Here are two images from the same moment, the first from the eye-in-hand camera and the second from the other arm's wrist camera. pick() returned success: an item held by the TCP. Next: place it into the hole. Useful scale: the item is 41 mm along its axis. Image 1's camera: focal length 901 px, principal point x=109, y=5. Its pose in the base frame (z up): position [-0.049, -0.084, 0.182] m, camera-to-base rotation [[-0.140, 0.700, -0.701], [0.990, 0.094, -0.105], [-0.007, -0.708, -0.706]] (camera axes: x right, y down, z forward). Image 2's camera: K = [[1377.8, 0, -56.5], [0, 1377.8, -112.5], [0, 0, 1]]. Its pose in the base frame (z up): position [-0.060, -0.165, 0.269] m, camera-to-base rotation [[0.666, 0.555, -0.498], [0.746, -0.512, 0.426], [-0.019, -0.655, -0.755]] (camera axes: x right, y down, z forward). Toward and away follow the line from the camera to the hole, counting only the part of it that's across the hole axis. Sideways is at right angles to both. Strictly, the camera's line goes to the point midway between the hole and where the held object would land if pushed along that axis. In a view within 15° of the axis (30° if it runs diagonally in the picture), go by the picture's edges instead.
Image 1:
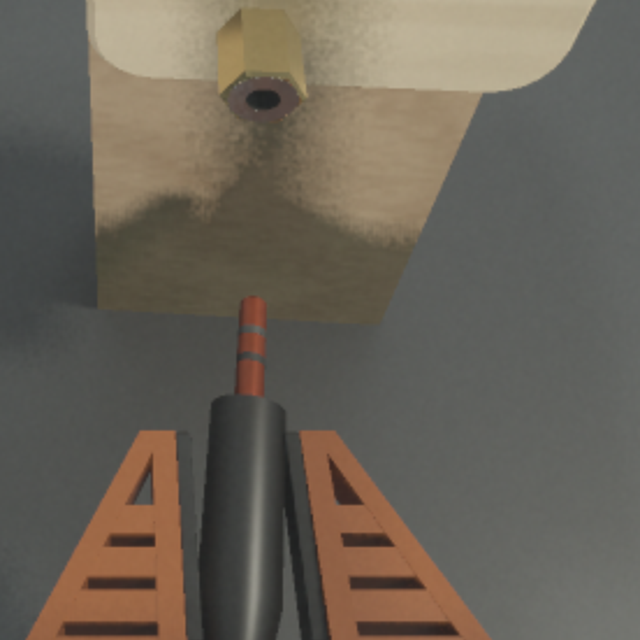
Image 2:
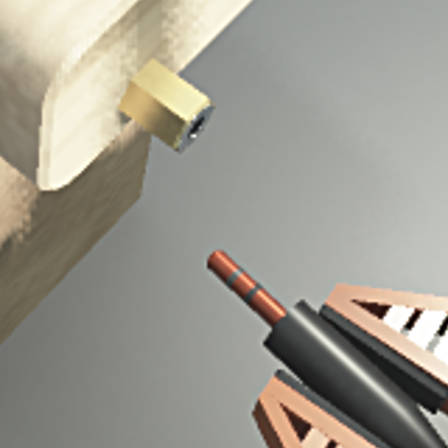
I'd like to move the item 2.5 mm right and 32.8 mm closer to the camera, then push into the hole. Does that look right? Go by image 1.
Not yet. Tilt the item's back end 5 deg right, pivoting on its tip. Then make that move, and push it straight in.

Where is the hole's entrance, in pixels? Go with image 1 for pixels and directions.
x=263, y=99

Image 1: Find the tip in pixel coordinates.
x=253, y=300

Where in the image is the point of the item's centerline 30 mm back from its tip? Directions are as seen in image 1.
x=240, y=563

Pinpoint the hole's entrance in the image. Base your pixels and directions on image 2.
x=195, y=127

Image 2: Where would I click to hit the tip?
x=212, y=256

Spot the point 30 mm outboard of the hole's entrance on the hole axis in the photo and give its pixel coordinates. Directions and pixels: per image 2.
x=388, y=269

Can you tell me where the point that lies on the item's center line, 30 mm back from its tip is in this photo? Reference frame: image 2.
x=371, y=404

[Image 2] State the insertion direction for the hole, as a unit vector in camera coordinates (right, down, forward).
[-0.72, -0.51, 0.46]

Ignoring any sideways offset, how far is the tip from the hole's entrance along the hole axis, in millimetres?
6.4 mm

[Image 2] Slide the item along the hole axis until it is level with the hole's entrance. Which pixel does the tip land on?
x=178, y=230

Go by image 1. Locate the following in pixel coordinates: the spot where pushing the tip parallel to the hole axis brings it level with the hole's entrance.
x=251, y=255

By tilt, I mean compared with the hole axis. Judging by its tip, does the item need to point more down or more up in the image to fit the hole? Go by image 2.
down

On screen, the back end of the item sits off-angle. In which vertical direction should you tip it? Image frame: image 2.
Up
